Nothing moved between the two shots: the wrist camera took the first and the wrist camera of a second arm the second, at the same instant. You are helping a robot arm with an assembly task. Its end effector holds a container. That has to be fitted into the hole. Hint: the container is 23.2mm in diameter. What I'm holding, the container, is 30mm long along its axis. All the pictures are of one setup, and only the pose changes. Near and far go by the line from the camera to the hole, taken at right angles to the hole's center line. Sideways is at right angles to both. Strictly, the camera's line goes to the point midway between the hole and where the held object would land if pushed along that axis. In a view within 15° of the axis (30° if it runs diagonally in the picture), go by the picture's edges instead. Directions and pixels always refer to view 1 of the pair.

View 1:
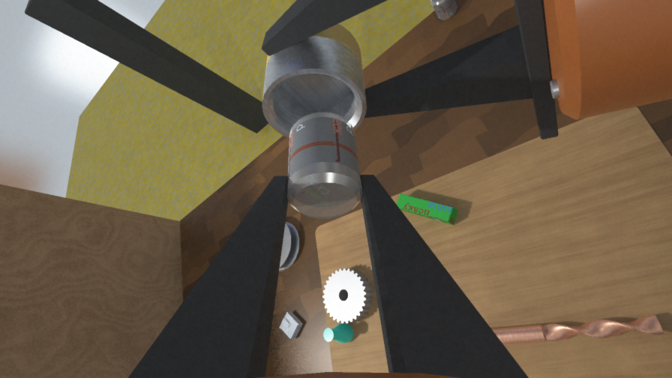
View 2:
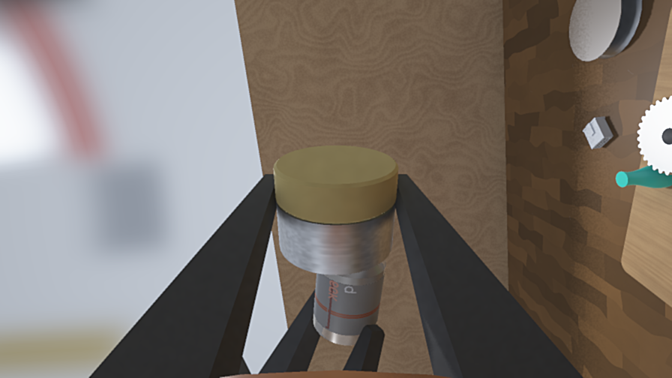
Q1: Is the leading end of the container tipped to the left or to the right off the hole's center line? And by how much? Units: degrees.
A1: 1° left
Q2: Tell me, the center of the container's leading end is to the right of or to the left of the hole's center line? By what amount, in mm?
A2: 3 mm right
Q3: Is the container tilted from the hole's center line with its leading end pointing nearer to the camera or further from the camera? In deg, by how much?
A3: 7° further
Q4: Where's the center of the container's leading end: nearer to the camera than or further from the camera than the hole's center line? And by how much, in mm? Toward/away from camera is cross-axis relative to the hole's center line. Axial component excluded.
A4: 5 mm further
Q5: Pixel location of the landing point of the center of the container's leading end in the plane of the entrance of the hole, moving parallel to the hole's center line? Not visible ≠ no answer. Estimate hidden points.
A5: (322, 120)
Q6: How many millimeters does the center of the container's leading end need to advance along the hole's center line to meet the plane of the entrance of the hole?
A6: 6 mm

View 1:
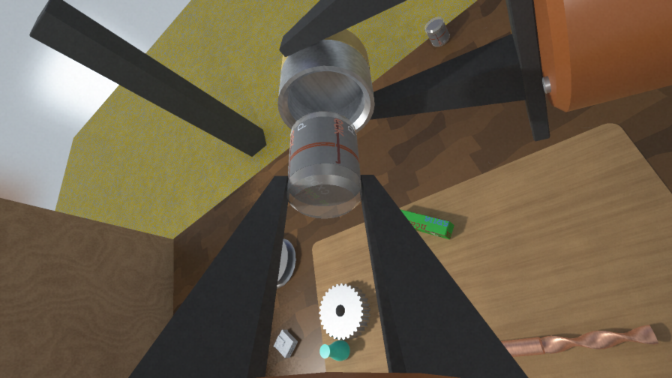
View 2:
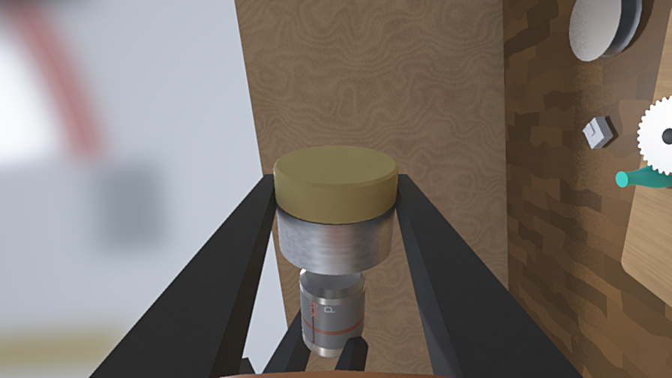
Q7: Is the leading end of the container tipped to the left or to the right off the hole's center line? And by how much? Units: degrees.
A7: 0°
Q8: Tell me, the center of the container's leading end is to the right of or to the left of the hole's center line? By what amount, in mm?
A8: 1 mm left
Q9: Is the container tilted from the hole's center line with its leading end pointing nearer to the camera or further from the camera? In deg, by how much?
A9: 0°
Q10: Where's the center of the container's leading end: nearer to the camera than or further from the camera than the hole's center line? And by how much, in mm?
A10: 1 mm nearer
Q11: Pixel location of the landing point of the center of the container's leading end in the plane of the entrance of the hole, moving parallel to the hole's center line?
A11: (323, 106)
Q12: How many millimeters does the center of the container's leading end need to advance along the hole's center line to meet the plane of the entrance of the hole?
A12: 13 mm

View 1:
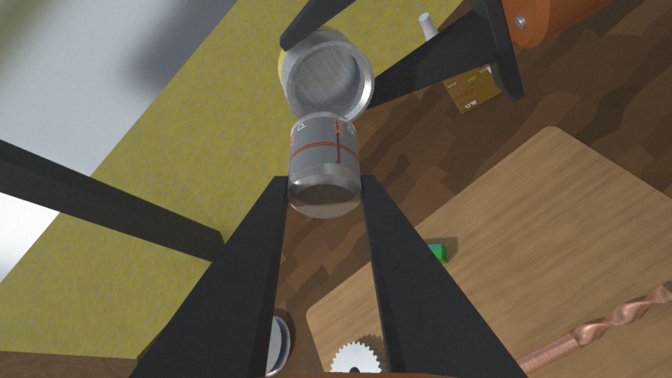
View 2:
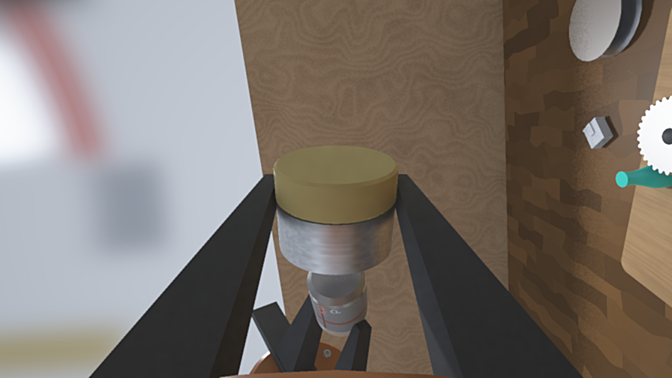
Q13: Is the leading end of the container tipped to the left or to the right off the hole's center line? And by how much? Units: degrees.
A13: 18° right
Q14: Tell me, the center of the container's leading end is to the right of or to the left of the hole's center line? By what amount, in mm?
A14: 11 mm left
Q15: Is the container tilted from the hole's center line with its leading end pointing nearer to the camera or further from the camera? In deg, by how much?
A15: 9° nearer
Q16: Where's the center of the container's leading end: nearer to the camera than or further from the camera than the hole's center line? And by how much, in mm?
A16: 1 mm further
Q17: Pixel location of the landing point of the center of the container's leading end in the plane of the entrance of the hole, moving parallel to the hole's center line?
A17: (310, 105)
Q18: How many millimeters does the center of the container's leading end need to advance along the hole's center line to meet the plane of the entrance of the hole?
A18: 23 mm
